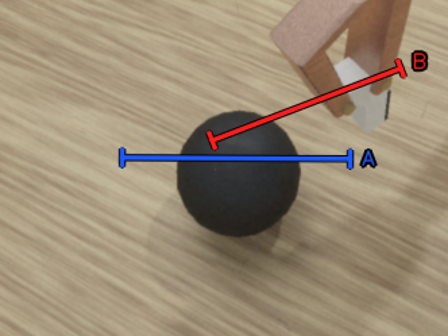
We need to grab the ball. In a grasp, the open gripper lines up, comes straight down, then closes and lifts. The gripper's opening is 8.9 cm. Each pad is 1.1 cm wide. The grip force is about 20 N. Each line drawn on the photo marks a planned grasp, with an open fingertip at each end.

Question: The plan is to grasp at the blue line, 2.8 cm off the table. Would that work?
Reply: Yes.
